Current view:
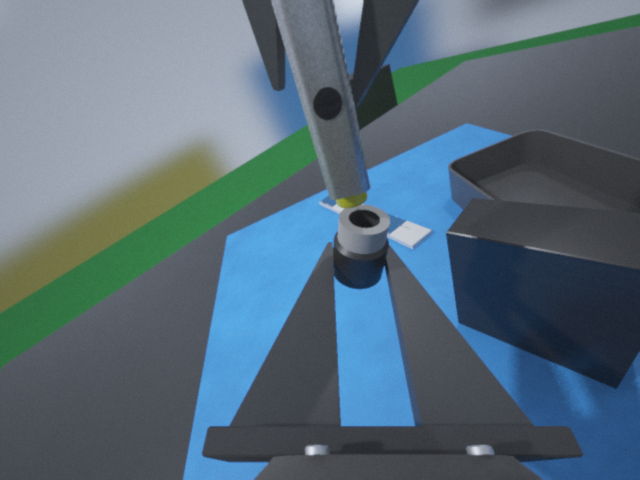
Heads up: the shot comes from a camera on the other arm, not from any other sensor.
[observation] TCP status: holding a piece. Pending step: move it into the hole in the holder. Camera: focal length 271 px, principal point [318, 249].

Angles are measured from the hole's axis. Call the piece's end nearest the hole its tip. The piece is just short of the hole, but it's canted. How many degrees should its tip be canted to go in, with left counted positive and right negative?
+18°
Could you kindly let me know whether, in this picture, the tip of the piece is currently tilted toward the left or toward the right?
The tip is tilted toward the right.
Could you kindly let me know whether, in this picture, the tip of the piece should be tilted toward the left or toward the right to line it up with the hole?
The tip should be tilted toward the left.
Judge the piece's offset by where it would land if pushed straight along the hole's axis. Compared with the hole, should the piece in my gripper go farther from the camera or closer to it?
It should go closer to the camera.
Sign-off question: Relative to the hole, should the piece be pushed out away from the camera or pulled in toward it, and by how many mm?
In toward the camera, 2.2 mm
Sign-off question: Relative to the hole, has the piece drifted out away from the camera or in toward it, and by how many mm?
Out away from the camera, 2.2 mm
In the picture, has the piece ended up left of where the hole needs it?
Yes
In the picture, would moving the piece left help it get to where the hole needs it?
No
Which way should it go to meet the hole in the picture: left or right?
Right
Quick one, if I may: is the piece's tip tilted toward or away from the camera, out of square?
Toward
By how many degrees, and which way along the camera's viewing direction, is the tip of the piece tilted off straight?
4° toward the camera
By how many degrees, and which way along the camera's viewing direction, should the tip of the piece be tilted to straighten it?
4° away from the camera
